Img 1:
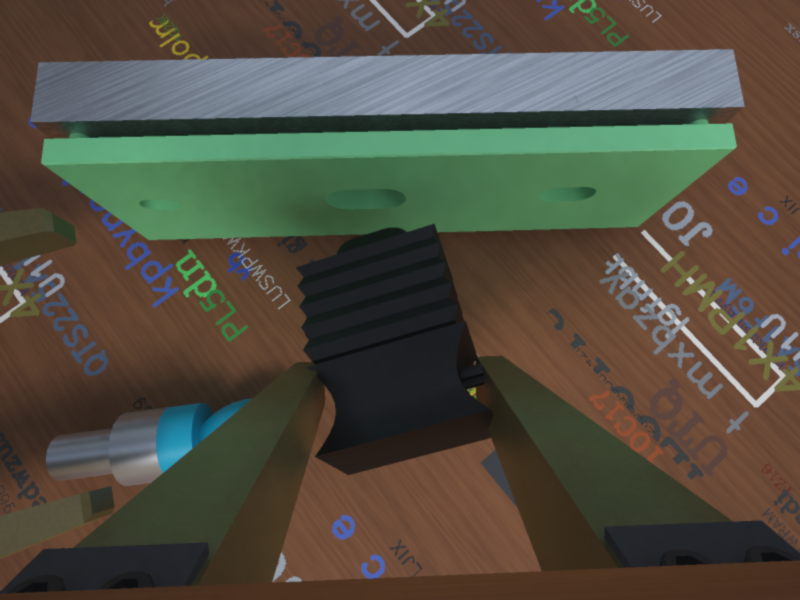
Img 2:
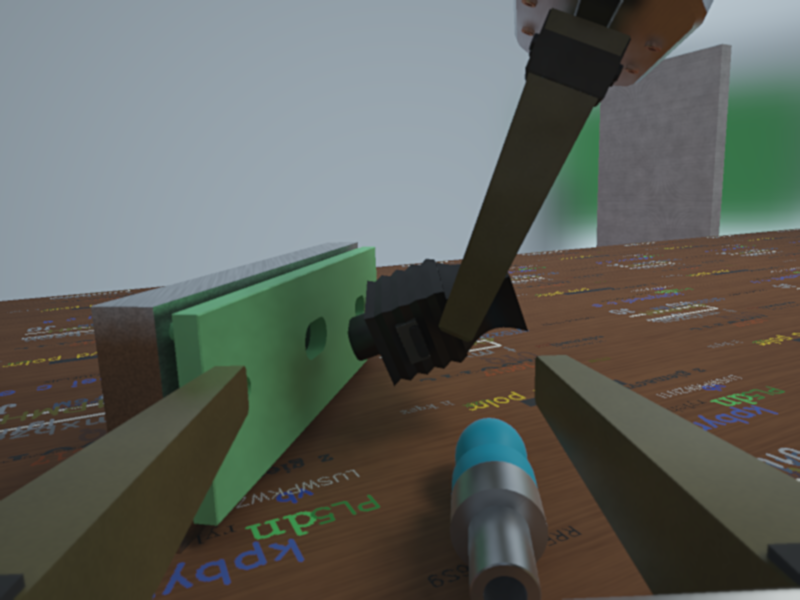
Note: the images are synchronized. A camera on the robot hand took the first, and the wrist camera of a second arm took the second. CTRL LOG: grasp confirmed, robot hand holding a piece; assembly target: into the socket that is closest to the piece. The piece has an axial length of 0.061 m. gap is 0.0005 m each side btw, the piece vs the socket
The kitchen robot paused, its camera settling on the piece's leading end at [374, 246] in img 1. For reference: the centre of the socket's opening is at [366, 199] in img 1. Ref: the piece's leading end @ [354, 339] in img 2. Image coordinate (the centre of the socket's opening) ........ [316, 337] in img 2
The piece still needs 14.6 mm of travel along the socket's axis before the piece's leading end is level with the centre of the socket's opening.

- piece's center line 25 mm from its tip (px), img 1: [387, 316]
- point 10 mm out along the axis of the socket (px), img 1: [366, 230]
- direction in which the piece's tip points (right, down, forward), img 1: [-0.18, -0.83, 0.52]
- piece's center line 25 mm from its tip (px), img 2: [416, 317]
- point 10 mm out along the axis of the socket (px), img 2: [341, 338]
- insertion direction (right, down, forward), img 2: [-0.98, 0.00, 0.20]
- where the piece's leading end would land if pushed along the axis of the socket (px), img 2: [318, 338]
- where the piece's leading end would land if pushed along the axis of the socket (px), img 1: [373, 200]
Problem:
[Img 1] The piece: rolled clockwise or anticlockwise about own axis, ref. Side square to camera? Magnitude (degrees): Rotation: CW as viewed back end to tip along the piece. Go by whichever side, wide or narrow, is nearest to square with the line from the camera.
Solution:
10.8° anticlockwise
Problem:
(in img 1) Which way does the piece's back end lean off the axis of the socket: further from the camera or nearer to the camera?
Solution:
nearer
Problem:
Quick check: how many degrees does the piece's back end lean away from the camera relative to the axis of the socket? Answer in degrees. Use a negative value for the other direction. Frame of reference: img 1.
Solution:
-19.7
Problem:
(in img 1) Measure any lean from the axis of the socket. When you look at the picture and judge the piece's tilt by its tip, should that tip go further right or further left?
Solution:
The tip should go further right.
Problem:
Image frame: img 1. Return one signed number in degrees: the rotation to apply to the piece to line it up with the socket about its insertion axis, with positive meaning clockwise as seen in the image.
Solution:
13.2
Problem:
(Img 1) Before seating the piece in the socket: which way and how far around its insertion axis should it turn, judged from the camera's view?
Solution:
clockwise 13.2°
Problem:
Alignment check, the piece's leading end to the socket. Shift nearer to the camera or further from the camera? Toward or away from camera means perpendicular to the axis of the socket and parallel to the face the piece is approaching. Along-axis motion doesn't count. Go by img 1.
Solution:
nearer
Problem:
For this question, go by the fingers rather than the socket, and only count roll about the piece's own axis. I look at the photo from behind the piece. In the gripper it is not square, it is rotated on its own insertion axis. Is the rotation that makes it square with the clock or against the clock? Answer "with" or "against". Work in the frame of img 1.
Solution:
with
